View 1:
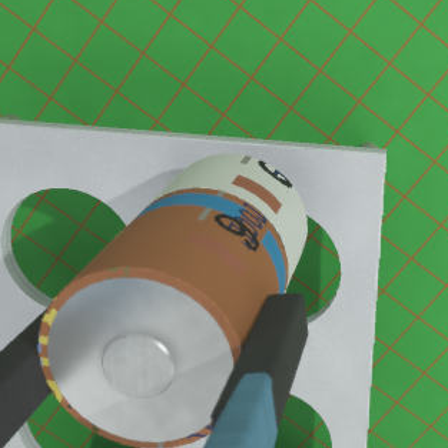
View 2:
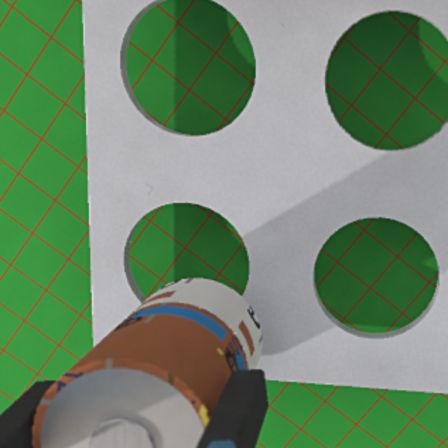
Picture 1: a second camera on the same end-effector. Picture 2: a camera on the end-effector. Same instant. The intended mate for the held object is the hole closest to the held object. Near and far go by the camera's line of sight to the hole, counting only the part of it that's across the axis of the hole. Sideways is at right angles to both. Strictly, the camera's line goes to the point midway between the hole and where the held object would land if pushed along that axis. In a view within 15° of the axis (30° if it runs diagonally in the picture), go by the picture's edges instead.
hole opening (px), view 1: (272, 269)
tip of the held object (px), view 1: (235, 222)
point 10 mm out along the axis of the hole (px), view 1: (264, 285)
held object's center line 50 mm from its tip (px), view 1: (163, 329)
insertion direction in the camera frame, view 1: [0.04, -0.31, 0.95]
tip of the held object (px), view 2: (198, 339)
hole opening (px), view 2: (186, 265)
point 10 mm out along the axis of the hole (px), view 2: (176, 274)
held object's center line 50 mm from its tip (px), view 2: (142, 420)
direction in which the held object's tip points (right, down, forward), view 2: [0.01, -0.25, 0.97]
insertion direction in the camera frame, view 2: [0.03, -0.28, 0.96]
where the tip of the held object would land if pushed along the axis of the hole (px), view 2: (209, 323)
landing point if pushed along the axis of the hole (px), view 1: (247, 205)

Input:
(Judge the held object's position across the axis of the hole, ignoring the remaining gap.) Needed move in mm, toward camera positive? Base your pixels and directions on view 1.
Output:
-11.6 mm

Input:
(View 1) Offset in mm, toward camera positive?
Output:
11.6 mm

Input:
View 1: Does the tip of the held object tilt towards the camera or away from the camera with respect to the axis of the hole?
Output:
towards

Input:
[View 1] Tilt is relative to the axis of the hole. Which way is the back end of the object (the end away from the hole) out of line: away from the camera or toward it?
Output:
Away from the camera
